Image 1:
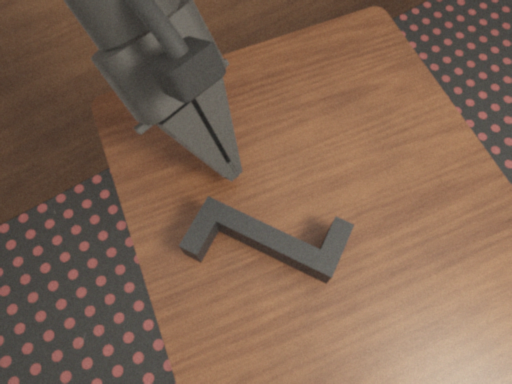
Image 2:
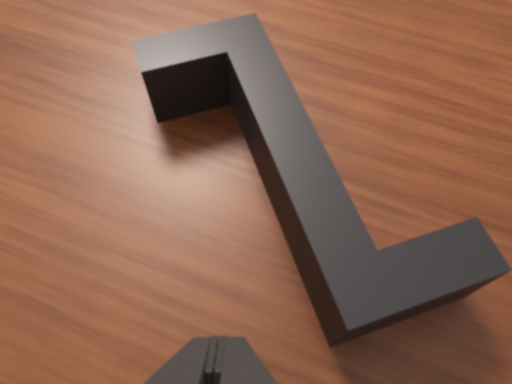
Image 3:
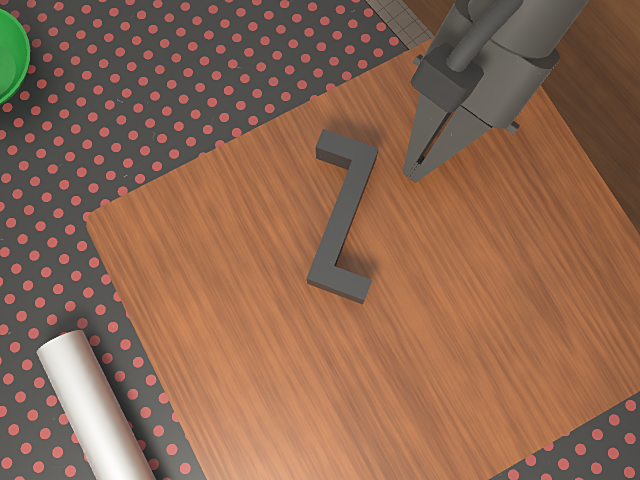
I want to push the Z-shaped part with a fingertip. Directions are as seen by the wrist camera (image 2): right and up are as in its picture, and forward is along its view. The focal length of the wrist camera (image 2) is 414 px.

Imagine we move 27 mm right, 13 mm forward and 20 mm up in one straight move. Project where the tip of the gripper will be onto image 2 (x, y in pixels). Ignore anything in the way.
(303, 280)

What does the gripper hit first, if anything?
The Z-shaped part
